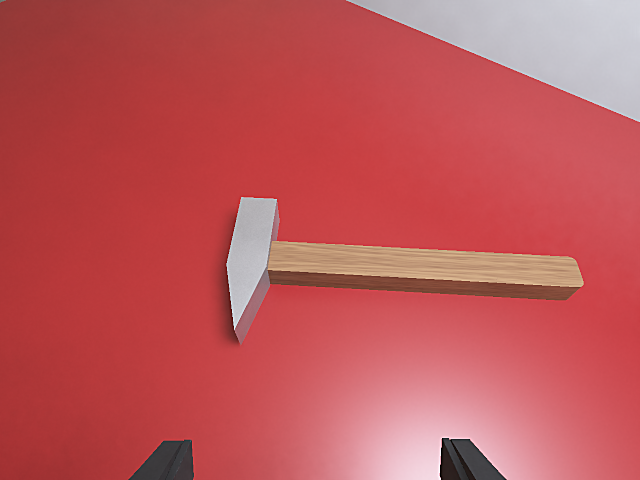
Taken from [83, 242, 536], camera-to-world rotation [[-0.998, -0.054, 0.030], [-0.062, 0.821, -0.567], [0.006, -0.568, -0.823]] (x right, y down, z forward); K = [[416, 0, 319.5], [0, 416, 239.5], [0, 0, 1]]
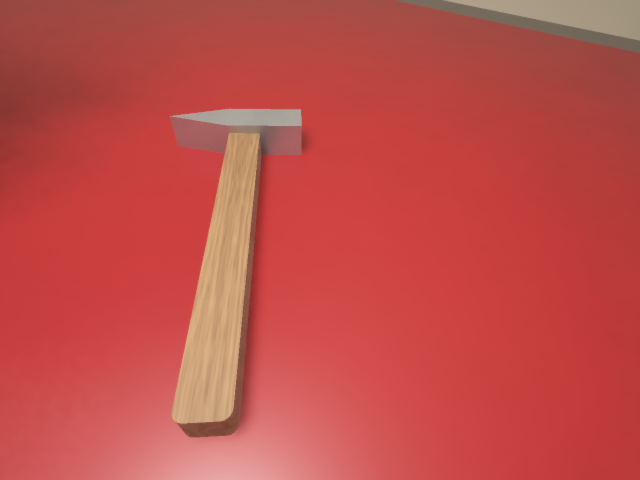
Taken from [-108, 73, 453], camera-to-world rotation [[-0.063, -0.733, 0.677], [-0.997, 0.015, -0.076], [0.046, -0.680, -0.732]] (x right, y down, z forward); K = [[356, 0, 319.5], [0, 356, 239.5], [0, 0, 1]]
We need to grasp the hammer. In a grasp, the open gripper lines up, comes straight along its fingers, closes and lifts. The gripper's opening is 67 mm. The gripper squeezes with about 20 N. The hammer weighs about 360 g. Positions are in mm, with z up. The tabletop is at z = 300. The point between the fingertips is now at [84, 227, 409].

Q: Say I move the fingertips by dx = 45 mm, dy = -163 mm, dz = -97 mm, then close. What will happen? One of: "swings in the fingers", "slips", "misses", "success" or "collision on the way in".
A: success
